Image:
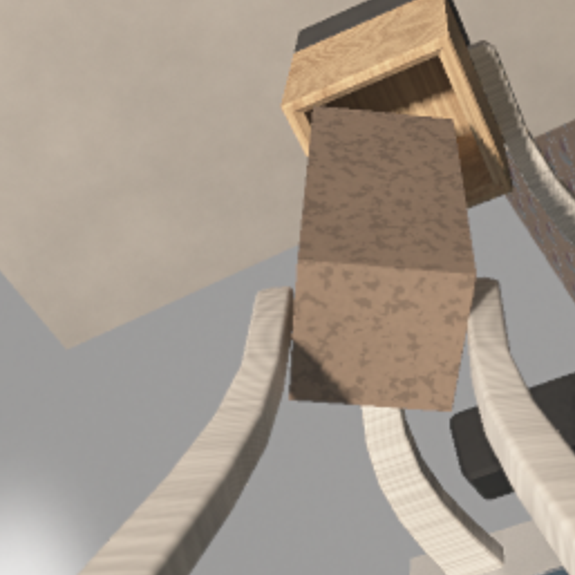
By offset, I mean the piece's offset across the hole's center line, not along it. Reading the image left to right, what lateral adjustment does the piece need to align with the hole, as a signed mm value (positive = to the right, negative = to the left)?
+3.6 mm

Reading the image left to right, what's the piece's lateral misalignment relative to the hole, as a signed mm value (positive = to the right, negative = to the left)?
-3.6 mm

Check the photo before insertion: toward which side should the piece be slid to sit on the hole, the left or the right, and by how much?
The right, 3.6 mm

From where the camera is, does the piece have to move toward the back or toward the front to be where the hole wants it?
front

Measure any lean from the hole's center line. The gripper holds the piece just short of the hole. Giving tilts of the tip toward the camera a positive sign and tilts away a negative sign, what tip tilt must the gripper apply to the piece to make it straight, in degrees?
-2°

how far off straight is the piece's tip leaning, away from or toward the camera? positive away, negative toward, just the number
-2°

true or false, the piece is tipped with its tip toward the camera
true

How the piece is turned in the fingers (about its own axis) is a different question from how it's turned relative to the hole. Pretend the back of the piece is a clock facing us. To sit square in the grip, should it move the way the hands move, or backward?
It should move backward, 10°.

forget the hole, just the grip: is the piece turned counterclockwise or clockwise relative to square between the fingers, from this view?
clockwise

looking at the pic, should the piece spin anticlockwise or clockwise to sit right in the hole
anticlockwise

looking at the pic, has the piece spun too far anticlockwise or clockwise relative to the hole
clockwise
